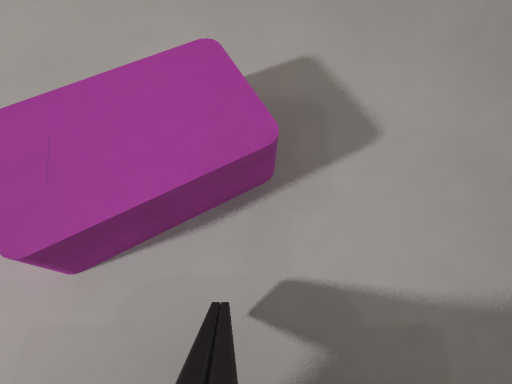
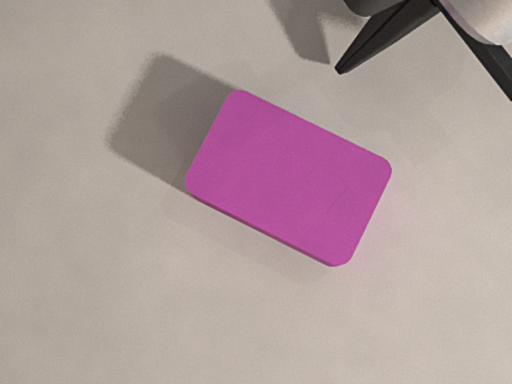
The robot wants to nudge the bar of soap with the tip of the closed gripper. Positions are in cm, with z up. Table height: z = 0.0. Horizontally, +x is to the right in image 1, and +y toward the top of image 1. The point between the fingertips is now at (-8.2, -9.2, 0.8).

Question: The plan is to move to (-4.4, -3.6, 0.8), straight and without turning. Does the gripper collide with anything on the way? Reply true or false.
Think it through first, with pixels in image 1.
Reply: Path of the gripper's tip: (221, 312) to (330, 150)
Height above the table: 0.8 cm to 0.8 cm
Nothing is in the way.
Answer: false

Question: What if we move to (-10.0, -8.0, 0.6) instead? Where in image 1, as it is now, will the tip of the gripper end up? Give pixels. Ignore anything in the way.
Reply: (167, 270)

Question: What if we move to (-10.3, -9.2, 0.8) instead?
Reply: (148, 312)

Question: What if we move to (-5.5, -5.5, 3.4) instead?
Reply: (319, 154)

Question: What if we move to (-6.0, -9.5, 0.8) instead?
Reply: (295, 323)
